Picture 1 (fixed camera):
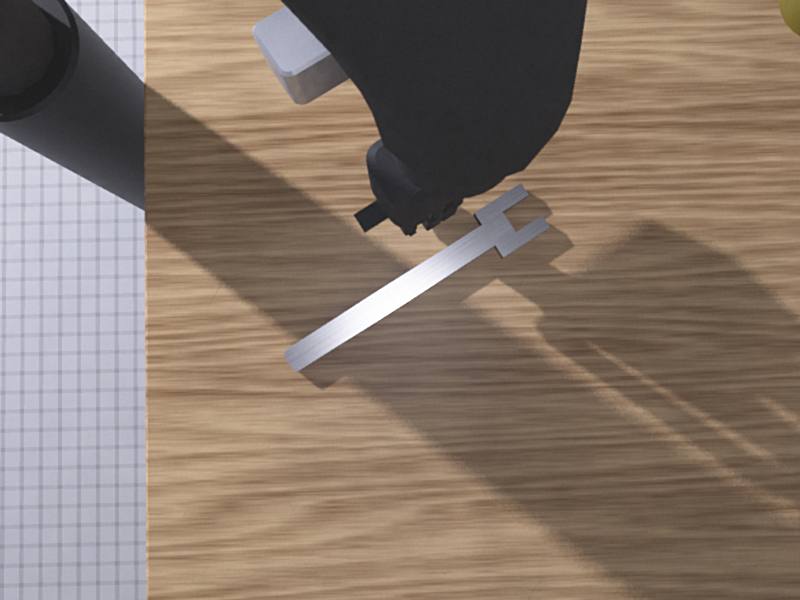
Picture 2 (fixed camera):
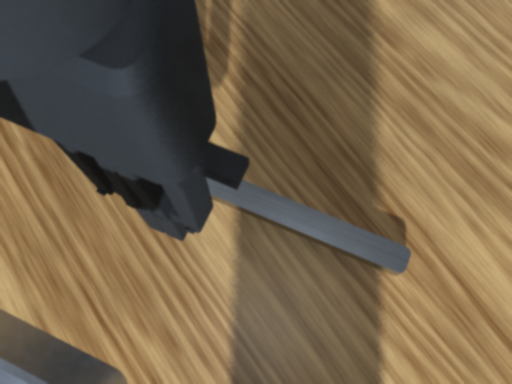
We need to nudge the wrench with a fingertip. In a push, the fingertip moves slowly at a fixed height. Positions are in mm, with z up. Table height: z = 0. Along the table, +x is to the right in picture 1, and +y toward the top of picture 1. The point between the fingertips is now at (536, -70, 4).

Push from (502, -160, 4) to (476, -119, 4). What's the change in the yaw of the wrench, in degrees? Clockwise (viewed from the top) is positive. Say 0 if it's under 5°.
20
